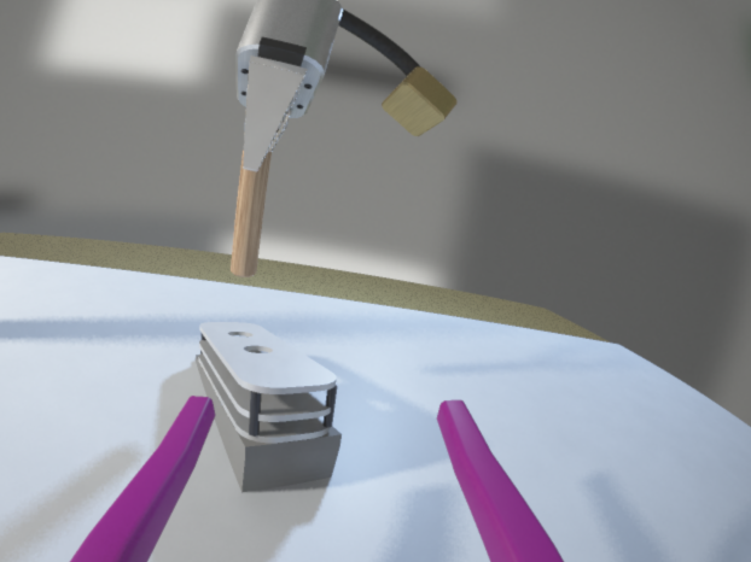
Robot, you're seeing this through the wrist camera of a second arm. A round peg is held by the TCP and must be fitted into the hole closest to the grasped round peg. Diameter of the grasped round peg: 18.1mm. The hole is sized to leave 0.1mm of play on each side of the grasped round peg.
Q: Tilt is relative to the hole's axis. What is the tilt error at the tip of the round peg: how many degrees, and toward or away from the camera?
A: 19° away from the camera
